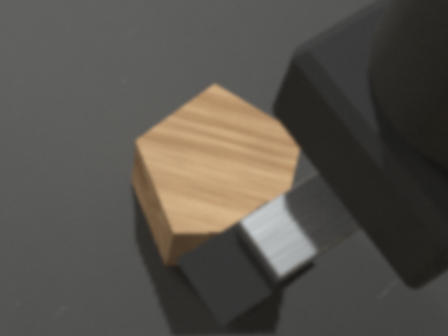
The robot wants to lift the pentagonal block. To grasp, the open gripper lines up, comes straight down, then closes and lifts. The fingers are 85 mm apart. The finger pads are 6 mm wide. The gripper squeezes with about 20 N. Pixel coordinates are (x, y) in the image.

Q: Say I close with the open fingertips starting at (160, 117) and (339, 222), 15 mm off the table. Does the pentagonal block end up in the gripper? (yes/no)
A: yes
